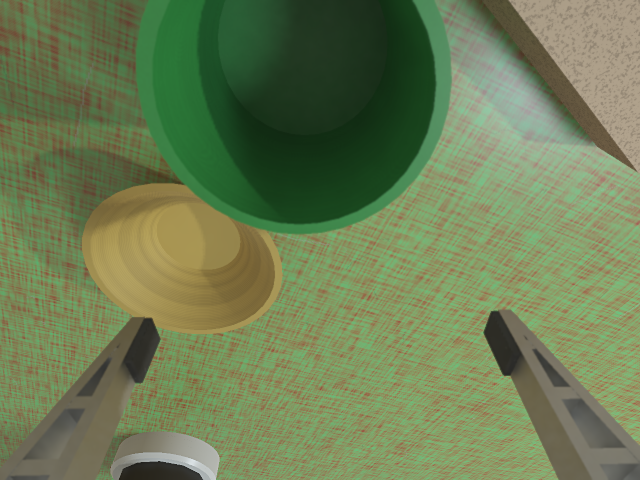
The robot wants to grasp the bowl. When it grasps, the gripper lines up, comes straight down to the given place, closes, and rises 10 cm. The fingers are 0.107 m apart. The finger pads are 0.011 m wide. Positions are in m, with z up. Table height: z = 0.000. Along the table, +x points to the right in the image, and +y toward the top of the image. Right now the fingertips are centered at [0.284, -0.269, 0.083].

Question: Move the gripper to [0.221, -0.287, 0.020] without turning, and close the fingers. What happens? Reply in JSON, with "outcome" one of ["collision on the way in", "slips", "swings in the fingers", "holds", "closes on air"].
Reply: {"outcome": "holds"}

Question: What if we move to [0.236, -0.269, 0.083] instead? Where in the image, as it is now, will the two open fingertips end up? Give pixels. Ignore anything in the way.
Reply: [5, 329] and [336, 322]

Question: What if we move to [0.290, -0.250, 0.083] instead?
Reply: [161, 283] and [524, 275]

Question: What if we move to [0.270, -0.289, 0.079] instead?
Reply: [135, 356] and [429, 350]

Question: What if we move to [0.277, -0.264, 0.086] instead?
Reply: [126, 324] and [469, 318]

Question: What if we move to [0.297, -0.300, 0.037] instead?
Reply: [233, 295] and [460, 290]

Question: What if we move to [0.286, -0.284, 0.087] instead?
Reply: [169, 366] and [484, 360]

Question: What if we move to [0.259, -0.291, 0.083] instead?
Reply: [101, 368] and [400, 362]
